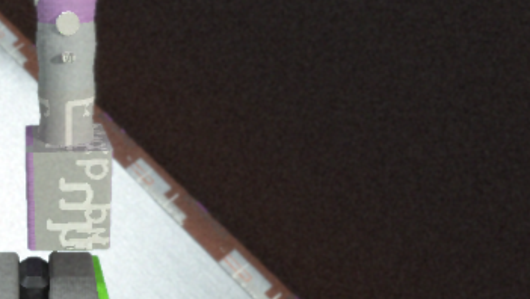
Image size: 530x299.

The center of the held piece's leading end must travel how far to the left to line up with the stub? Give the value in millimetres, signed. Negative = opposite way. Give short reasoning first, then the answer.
Leading end at (66, 229), stub at (34, 266)
Gap along the axis ≈ 5.1 mm
Pushed straight on, it lands at (65, 247)
Its miss has a component of 30.7 px to the right
Scale that way ≈ 4.24 px/mm
Offset = 30.7 / 4.24 = 7.2 mm
So: 7.2
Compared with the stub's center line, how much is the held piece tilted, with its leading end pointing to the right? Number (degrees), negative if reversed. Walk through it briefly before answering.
Leading end at (66, 229)
50 mm back along its center line: (65, 9)
If it were straight, that would be at (74, 15)
The difference has a component of 7.8 px to the left
At about 5.0 px/mm, that's 7.8 / 5.0 = 1.6 mm
Its tail end leans asin(1.6 / 50) = 2° that way, so its leading end points to the right
So: 2
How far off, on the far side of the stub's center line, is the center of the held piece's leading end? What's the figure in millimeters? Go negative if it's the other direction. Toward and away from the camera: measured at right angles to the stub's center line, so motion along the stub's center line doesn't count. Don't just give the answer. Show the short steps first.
Leading end at (66, 229), stub at (34, 266)
Gap along the axis ≈ 5.1 mm
Pushed straight on, it lands at (65, 247)
Its miss has a component of 19.4 px further from the camera
Scale that way ≈ 2.49 px/mm
Offset = 19.4 / 2.49 = 7.8 mm
So: 7.8
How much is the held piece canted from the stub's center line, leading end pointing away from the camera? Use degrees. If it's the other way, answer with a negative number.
-9
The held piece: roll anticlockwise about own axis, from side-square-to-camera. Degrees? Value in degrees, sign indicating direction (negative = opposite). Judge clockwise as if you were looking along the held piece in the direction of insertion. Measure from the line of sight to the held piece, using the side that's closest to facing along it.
3
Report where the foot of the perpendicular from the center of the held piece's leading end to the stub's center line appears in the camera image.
(34, 247)
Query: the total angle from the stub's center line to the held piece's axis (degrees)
9 degrees
